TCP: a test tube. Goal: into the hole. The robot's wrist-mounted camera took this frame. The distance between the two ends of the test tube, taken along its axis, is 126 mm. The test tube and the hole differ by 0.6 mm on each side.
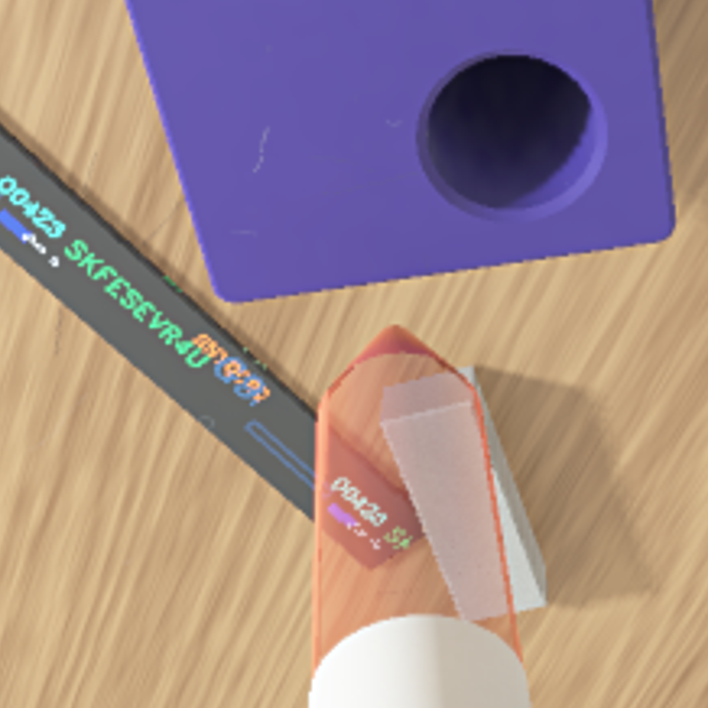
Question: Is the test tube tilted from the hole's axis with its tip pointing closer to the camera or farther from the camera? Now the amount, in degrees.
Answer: Farther, 0.8°
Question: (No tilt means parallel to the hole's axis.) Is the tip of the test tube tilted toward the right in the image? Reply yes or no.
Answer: no
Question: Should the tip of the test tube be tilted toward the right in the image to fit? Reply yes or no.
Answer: yes
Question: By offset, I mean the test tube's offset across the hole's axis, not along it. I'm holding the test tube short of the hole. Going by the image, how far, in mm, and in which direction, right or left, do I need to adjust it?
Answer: 14.7 mm, right
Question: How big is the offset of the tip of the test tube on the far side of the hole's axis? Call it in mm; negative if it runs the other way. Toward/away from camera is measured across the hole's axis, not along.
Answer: 30.3
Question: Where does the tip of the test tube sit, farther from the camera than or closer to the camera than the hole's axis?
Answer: Farther
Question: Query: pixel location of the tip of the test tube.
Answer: (394, 341)
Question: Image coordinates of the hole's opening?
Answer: (511, 138)
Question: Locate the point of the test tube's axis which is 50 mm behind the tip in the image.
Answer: (412, 602)
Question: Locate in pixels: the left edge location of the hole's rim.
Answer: (425, 136)
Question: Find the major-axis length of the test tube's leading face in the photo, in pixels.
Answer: 38 px
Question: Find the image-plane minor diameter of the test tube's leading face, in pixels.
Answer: 31 px
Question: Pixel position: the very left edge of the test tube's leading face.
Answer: (375, 341)
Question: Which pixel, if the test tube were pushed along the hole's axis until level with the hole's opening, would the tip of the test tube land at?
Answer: (395, 333)
